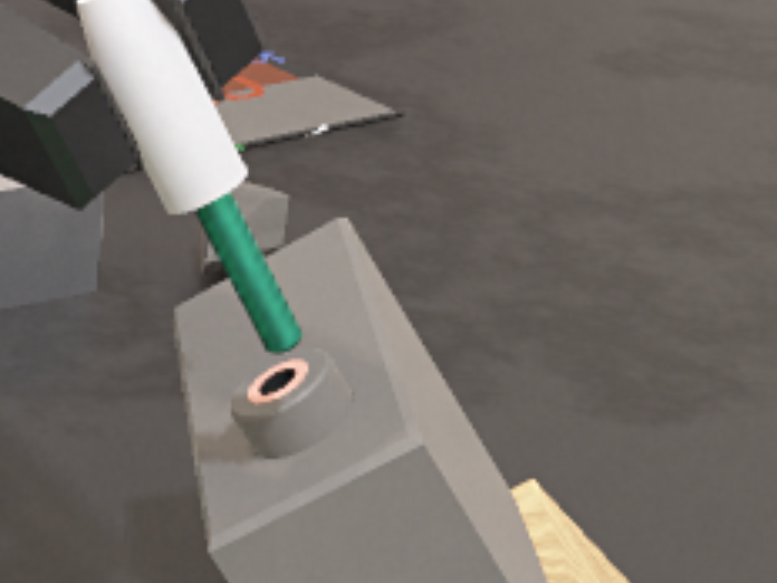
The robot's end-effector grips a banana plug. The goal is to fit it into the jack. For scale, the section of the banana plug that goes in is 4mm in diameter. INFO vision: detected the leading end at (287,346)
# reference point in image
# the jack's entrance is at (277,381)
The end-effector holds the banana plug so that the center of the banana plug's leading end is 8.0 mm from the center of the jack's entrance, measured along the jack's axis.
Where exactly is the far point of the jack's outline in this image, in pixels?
(272,374)
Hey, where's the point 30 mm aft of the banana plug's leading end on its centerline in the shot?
(151,83)
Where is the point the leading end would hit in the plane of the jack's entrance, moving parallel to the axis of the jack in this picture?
(325,408)
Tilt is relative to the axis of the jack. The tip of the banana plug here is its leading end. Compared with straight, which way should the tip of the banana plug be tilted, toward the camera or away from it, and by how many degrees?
Away from the camera, 6°
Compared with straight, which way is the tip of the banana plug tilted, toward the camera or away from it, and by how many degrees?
Toward the camera, 6°
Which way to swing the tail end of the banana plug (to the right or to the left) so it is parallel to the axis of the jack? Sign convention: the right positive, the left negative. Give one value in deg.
-4
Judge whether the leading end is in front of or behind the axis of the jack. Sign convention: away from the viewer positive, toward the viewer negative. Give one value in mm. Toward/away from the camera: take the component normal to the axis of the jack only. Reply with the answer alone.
-11.1
